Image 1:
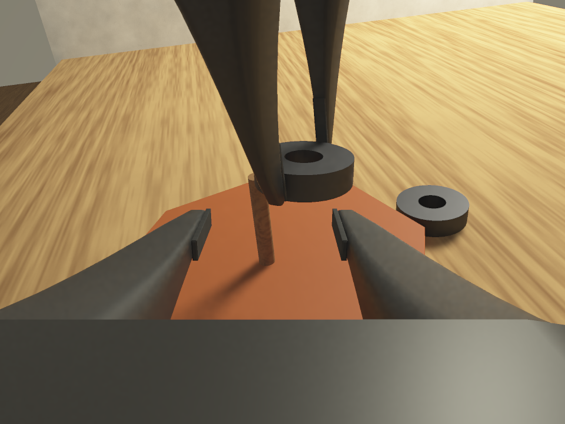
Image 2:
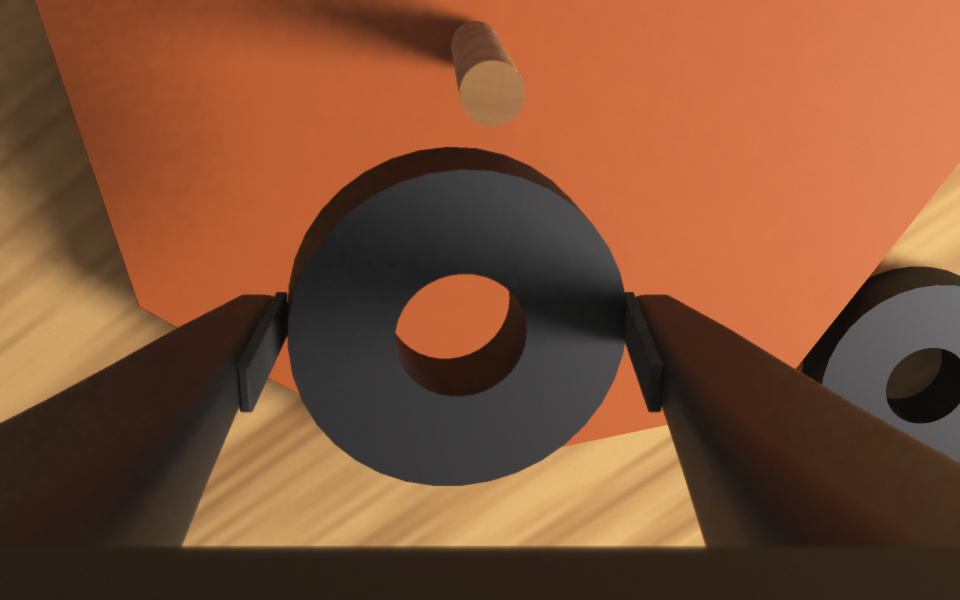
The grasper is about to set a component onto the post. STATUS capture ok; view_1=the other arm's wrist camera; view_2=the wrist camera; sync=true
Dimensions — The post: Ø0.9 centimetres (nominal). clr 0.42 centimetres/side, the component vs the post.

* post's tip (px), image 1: (256, 176)
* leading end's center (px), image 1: (303, 182)
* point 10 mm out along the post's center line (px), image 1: (254, 158)
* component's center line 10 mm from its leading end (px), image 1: (303, 161)
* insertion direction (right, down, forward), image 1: [0.08, 0.85, 0.52]
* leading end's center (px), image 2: (448, 302)
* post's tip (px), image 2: (492, 93)
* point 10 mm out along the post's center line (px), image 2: (496, 106)
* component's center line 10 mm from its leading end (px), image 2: (458, 329)
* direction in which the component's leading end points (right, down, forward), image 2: [-0.16, -0.36, 0.92]
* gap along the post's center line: 4 mm
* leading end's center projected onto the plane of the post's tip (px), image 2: (448, 291)
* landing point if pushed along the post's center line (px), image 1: (304, 190)
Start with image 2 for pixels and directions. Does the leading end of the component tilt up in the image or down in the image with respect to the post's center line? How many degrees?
up, 1 deg
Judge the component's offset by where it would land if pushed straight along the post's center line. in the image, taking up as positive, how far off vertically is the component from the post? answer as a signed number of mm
-29 mm
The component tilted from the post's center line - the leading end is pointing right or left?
left
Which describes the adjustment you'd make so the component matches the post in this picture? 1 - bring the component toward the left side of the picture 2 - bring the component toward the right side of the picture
2
